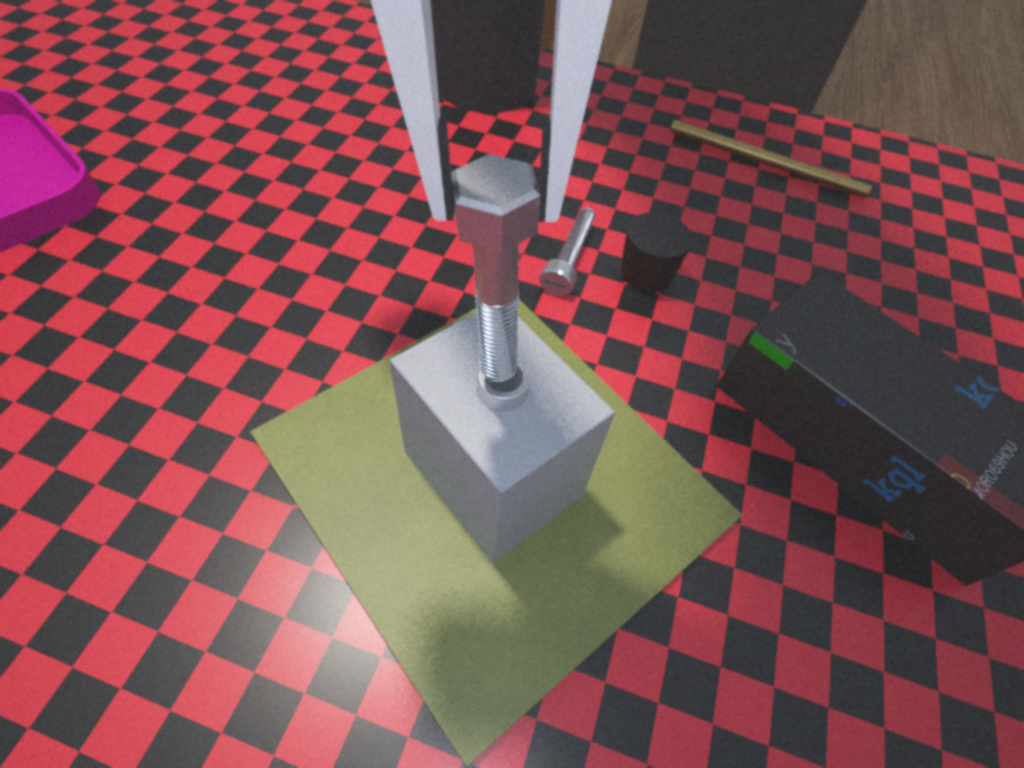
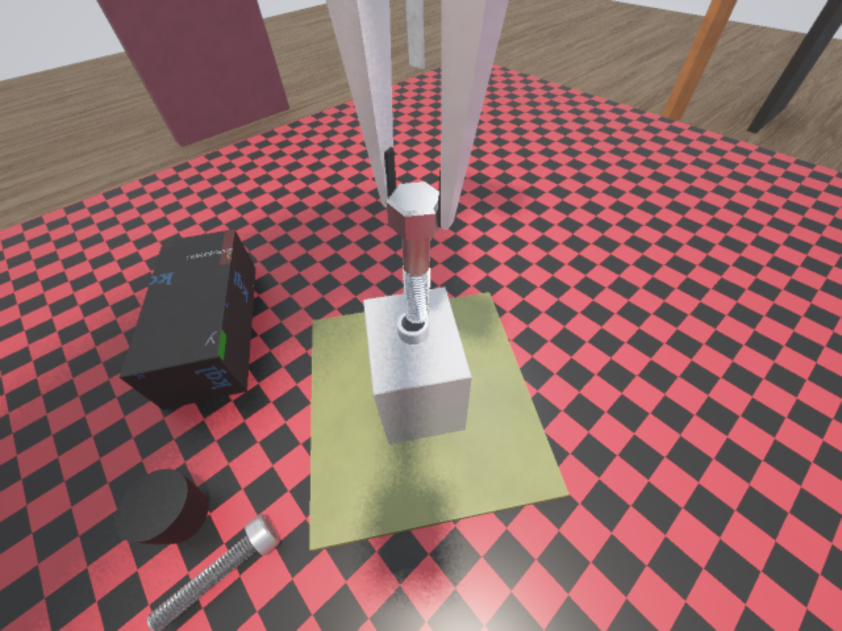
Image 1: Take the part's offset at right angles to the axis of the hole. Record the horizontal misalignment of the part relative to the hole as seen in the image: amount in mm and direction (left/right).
2.0 mm left
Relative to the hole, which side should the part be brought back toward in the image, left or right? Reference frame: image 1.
Right
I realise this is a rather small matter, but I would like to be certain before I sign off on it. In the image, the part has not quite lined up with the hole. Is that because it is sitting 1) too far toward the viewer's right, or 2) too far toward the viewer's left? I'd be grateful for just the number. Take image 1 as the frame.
2
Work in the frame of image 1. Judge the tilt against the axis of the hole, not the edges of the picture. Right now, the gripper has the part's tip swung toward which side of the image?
Right
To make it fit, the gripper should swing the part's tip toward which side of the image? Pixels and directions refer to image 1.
Left
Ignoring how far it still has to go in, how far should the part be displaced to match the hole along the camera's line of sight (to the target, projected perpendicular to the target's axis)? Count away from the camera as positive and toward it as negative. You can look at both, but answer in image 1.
+1.2 mm
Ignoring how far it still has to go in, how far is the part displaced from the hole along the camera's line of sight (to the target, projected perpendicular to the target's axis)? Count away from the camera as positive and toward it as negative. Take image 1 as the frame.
-1.2 mm
